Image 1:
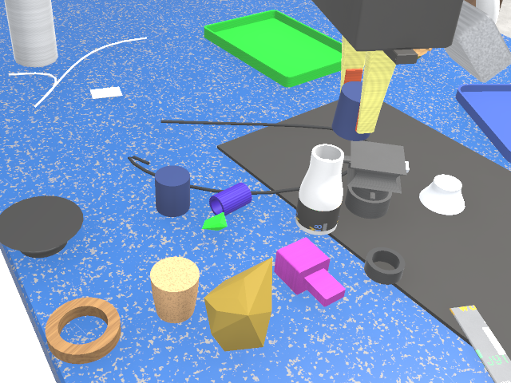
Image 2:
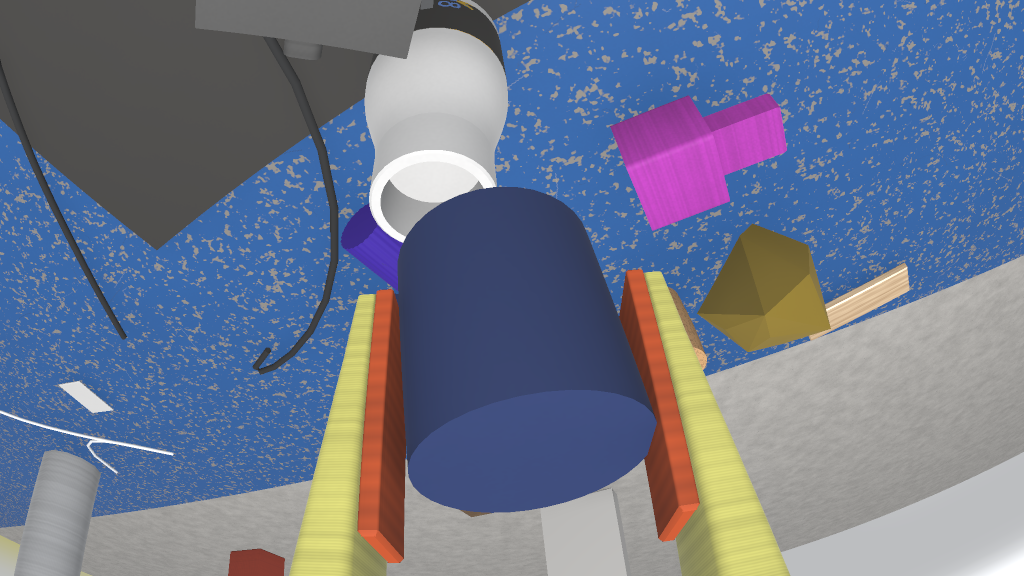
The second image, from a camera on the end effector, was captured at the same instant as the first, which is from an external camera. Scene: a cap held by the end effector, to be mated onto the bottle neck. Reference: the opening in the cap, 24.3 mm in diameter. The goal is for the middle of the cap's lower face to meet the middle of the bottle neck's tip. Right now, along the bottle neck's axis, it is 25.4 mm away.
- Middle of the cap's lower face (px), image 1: (350,129)
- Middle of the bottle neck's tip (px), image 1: (328,152)
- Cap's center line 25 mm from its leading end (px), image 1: (359,99)
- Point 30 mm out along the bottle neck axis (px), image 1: (334,117)
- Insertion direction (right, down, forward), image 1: [-0.07, 0.80, 0.60]
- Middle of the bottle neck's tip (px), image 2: (433,204)
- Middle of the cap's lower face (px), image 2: (494,264)
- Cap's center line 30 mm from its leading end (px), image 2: (534,456)
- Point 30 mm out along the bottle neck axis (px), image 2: (432,337)
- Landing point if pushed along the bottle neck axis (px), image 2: (485,157)
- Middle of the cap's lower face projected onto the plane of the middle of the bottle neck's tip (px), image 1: (344,159)
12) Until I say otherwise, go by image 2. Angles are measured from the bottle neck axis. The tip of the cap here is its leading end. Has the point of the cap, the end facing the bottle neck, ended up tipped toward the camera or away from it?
Away from it
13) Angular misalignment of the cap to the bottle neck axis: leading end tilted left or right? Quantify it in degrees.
Left, 4 degrees
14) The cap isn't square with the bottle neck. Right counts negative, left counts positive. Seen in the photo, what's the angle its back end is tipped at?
-4°
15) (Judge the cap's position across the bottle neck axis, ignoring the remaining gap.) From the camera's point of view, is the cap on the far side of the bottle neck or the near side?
The near side
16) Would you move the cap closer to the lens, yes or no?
No
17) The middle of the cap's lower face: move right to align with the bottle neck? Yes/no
No
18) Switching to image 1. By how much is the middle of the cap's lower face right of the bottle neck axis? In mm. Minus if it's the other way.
+12.8
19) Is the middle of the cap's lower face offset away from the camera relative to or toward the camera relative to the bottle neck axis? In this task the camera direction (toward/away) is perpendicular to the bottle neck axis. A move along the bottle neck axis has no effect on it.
Toward
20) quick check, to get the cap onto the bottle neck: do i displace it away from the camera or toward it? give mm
away from the camera, 5.3 mm
